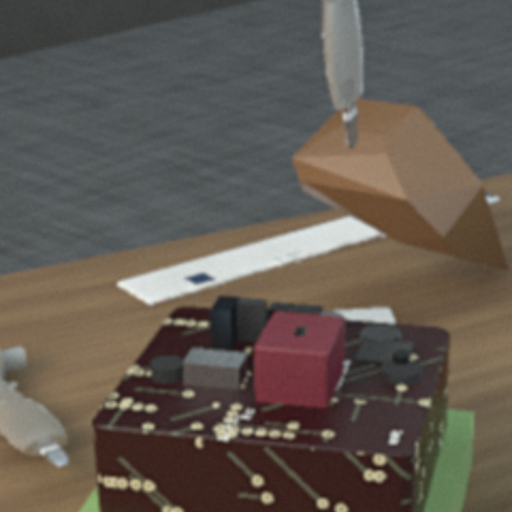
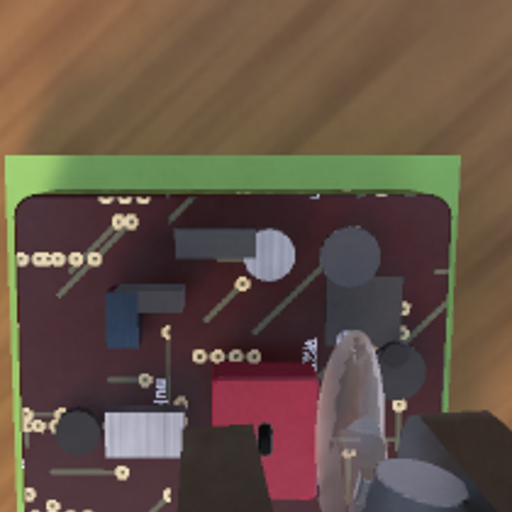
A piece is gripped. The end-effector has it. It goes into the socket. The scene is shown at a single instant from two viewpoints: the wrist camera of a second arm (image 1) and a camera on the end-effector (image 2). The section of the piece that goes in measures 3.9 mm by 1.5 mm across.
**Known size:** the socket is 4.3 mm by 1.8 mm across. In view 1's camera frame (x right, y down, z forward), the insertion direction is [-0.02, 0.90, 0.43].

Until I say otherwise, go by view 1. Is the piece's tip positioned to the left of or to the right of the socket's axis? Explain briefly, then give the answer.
Leading end at x=353, y=147, socket at x=300, y=331
Gap along the axis ≈ 29.6 mm
Pushed straight in, it lands at x=352, y=296
Its miss has a component of 51.9 px to the right
Scale that way ≈ 5.4 px/mm
Offset = 51.9 / 5.4 = 9.6 mm
Answer: right

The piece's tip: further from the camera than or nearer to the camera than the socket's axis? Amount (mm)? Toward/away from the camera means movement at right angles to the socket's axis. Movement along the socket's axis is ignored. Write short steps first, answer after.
View 1: leading end at x=353, y=147, socket at x=300, y=331
View 2: leading end at x=341, y=341, socket at x=265, y=439
Let g be the gap along the axis, d the offset away from view 1's camera, and s the offset to the right in view 1
s ≈ 9.6 mm
In view 1 it looks 33.4 mm out along the axis: 0.91 g + 0.42 d - 0.01 s = 33.4
In view 2 it looks -8.5 mm out along the axis: 0.25 g - 0.97 d - 0.05 s = -8.5
Solving: g = 29.5 mm, d = 15.9 mm
Answer: further, 15.9 mm

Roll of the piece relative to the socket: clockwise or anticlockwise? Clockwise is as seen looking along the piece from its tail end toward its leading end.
clockwise

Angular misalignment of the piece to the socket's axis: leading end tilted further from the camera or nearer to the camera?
further

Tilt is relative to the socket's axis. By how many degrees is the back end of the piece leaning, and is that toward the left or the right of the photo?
6°, toward the left.
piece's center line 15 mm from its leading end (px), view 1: x=345, y=70
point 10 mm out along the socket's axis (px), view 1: x=300, y=280
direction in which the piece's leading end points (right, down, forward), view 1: [0.07, 0.82, 0.58]
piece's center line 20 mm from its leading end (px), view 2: x=348, y=423
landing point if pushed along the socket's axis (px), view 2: x=318, y=303

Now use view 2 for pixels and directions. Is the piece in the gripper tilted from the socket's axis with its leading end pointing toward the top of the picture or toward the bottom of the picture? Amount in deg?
up, 10°

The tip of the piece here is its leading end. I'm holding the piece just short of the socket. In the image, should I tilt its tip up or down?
Down

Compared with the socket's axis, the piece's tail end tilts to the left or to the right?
left
